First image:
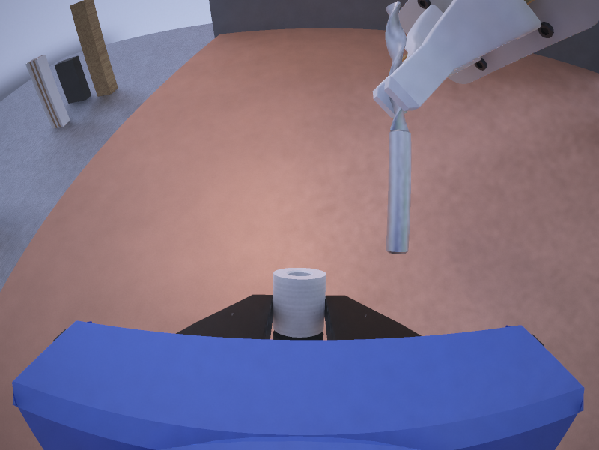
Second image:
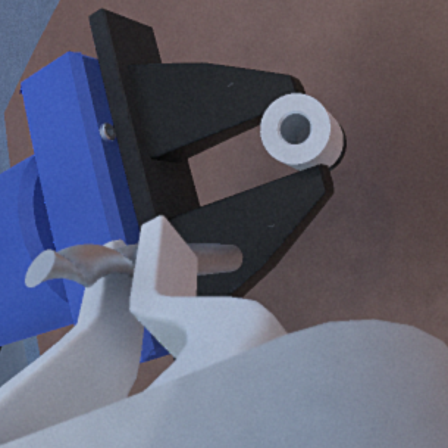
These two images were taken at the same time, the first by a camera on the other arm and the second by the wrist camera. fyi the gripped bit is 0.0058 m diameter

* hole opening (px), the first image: (299, 273)
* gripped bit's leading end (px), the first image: (397, 252)
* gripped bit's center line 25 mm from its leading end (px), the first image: (399, 152)
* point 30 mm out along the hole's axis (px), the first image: (301, 173)
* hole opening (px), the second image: (294, 128)
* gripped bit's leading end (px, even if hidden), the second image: (230, 257)
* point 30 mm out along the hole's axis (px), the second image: (255, 99)
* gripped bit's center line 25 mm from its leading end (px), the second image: (183, 260)
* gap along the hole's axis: 9.8 mm
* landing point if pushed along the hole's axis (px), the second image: (244, 257)
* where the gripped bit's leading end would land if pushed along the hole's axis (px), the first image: (394, 290)
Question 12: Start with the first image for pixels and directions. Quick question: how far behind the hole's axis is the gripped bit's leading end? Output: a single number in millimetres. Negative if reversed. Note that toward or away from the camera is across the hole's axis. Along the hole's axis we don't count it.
-15.9
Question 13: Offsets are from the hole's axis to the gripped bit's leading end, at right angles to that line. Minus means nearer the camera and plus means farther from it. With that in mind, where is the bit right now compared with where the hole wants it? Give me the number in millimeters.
-15.9 mm
